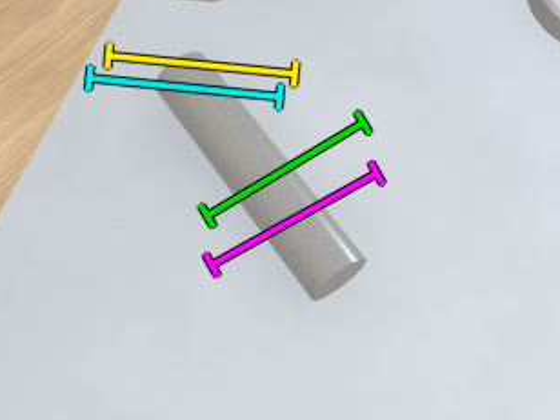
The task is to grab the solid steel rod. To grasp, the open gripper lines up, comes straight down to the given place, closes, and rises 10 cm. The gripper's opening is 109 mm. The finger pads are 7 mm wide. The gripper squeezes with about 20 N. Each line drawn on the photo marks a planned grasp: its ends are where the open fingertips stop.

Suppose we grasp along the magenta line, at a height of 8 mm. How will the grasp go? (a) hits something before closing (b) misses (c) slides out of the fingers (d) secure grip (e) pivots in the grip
e
